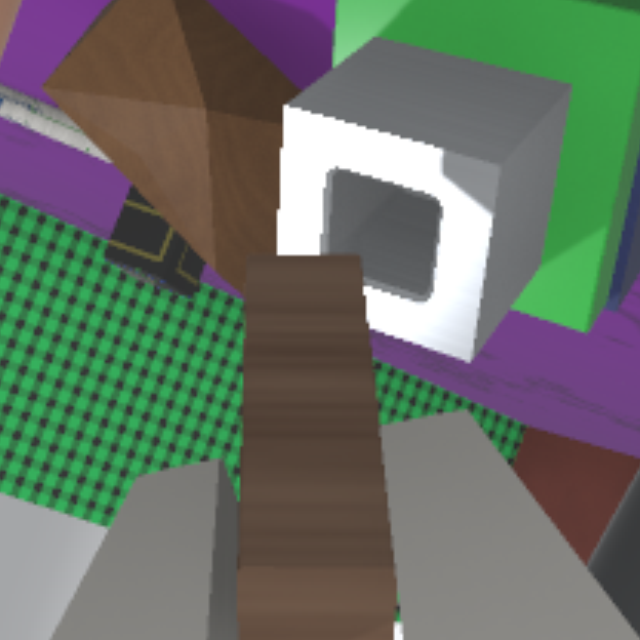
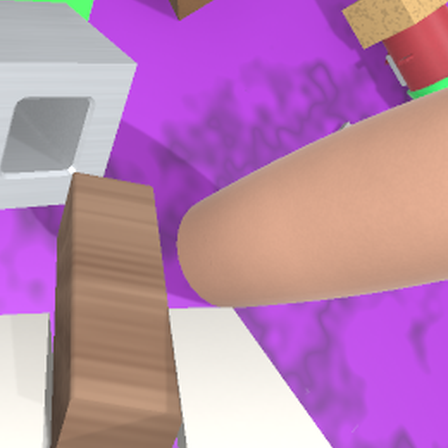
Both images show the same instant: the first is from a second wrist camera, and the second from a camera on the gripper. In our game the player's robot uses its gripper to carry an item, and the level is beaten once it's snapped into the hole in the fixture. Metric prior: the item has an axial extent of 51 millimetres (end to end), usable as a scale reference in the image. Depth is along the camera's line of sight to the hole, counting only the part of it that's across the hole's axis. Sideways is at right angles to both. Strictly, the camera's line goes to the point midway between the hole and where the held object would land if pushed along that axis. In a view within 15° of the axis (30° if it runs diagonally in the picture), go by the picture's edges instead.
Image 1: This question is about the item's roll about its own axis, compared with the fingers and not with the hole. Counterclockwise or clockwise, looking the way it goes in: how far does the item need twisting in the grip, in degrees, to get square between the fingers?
counterclockwise, 15 degrees
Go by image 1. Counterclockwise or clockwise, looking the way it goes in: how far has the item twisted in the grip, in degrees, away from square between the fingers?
clockwise, 15 degrees
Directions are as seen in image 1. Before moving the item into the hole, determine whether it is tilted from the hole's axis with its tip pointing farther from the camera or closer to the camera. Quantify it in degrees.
Farther, 18 deg
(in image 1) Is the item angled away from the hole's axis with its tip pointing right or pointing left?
Left
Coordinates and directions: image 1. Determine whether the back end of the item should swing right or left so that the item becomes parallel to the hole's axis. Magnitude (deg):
Left, 23 deg
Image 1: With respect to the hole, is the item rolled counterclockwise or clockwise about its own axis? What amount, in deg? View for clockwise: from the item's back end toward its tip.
Counterclockwise, 2 deg
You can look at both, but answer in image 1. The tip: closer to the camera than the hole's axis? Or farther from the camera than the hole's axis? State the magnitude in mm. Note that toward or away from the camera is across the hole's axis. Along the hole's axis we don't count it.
Closer, 1.5 mm
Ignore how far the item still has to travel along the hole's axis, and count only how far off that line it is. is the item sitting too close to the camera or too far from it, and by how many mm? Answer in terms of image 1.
too close to the camera, 1.5 mm
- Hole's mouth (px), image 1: [378, 235]
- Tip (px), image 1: [302, 301]
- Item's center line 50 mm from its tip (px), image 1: [315, 617]
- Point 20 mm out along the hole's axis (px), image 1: [308, 308]
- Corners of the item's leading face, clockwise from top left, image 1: [246, 253], [361, 253], [356, 348], [246, 348]
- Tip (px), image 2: [104, 213]
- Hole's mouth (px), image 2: [47, 138]
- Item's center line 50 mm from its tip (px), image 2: [114, 441]
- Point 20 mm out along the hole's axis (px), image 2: [102, 198]
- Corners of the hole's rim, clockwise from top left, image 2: [19, 101], [93, 100], [73, 171], [1, 176]
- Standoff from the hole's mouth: 21.5 mm
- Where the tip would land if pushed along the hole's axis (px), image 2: [45, 146]
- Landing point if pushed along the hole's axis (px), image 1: [379, 223]
